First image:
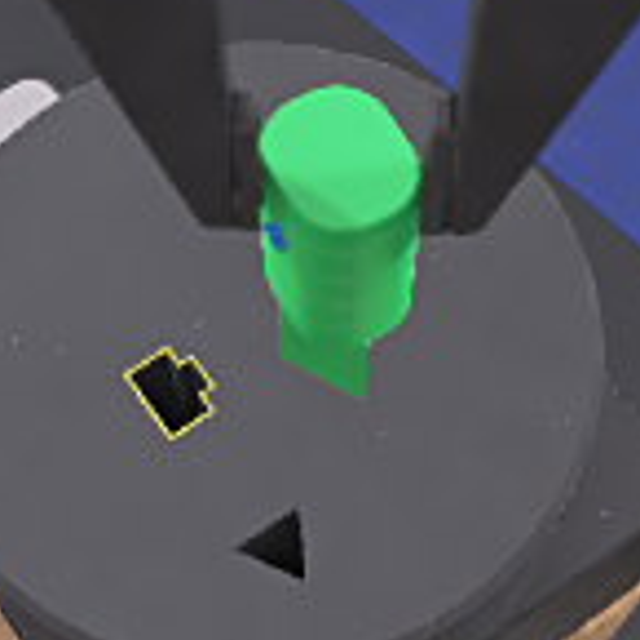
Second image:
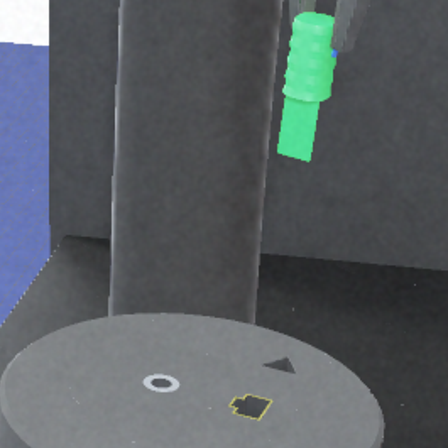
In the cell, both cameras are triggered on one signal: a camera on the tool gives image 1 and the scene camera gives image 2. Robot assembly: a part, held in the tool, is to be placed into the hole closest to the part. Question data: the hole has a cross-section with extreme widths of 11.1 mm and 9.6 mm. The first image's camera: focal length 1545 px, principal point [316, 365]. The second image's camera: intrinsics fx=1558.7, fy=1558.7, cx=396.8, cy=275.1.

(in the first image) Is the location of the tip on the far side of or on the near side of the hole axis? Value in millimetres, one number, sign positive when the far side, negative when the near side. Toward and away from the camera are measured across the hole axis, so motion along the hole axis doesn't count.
-0.3
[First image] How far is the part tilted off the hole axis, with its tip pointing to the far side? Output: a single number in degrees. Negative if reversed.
0
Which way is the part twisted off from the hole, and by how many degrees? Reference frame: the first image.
Clockwise, 6°
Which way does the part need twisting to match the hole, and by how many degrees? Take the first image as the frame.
Counterclockwise, 6°
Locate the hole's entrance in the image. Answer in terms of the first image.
[279, 545]
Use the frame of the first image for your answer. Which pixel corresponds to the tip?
[336, 358]
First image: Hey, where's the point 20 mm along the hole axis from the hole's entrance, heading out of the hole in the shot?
[276, 498]
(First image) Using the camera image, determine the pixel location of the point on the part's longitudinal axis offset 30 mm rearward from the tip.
[339, 216]
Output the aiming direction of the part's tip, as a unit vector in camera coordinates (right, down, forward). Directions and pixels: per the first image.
[0.00, 0.41, 0.91]
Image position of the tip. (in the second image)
[297, 154]
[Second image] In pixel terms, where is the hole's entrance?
[282, 365]
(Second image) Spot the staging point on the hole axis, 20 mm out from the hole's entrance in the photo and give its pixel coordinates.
[291, 304]
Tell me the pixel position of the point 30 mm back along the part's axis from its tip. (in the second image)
[312, 53]
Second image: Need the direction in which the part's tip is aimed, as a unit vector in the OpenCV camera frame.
[-0.17, 0.91, 0.39]
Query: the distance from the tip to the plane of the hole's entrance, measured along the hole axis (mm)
64.2 mm
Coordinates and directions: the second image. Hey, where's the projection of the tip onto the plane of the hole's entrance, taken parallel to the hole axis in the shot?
[267, 354]
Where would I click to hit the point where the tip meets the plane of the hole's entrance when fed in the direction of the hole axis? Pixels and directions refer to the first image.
[330, 546]
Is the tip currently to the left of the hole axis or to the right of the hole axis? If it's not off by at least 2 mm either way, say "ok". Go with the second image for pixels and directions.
left
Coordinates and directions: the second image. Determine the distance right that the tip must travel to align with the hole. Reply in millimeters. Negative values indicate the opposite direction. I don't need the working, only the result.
4.8
